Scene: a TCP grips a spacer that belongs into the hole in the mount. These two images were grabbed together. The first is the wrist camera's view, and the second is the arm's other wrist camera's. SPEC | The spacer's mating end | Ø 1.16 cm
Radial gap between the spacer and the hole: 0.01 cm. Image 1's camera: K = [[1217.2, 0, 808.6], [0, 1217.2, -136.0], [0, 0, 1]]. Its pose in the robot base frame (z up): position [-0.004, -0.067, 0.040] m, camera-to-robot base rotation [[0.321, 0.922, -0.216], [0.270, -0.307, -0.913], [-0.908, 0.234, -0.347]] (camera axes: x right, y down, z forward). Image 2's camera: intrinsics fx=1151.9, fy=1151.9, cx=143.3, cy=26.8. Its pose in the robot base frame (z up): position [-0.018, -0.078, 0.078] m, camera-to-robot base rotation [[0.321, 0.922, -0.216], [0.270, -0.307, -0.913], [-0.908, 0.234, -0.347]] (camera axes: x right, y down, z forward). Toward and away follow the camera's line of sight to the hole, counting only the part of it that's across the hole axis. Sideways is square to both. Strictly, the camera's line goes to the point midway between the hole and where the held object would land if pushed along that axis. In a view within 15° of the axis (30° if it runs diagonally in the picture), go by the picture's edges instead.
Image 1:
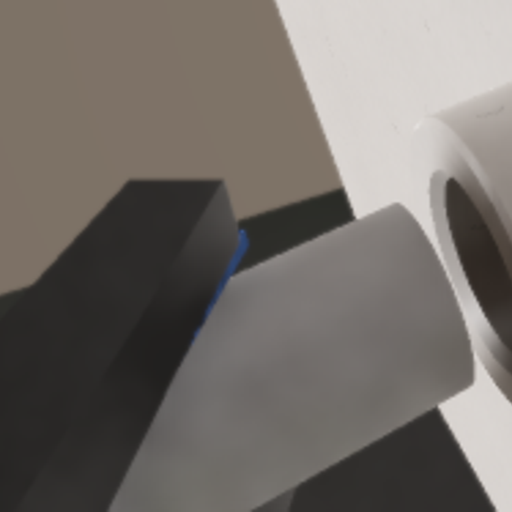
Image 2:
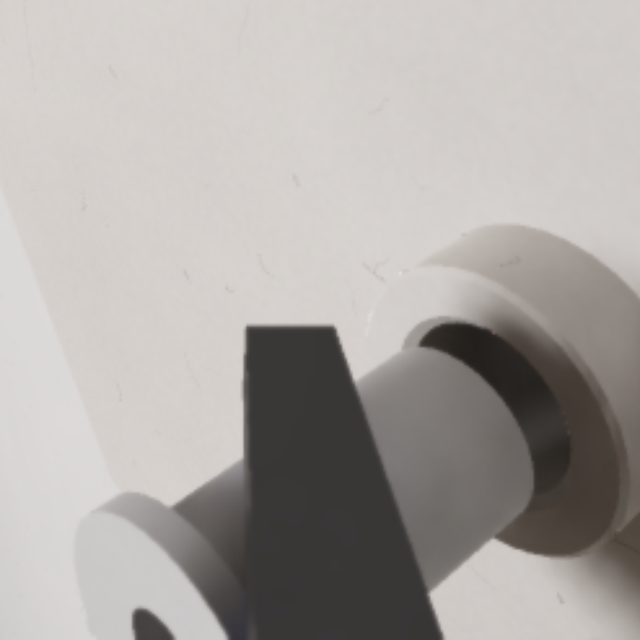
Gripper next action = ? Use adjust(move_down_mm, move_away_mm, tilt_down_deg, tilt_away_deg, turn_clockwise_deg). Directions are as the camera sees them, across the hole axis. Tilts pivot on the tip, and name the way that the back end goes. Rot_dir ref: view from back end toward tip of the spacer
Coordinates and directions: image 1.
adjust(0.1, 0.0, 0, 0, 0)
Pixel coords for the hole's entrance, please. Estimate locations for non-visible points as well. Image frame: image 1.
(476, 272)
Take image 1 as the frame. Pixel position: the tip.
(430, 294)
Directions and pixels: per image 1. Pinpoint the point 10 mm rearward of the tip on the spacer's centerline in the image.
(256, 382)
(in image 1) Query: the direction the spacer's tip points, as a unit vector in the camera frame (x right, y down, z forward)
[0.78, -0.28, 0.56]
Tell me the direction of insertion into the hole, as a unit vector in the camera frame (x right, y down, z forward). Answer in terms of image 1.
[0.78, -0.28, 0.56]
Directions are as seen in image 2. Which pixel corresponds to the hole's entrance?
(481, 413)
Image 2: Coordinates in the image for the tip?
(452, 433)
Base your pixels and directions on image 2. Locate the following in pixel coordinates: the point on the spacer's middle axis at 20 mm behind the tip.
(216, 616)
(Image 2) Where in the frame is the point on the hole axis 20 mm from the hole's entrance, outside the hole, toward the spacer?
(255, 586)
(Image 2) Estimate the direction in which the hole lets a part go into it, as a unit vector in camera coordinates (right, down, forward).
[0.78, -0.28, 0.56]
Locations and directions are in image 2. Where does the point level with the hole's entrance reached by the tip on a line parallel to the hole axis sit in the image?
(480, 412)
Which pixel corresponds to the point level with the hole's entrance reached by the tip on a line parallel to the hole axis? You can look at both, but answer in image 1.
(476, 271)
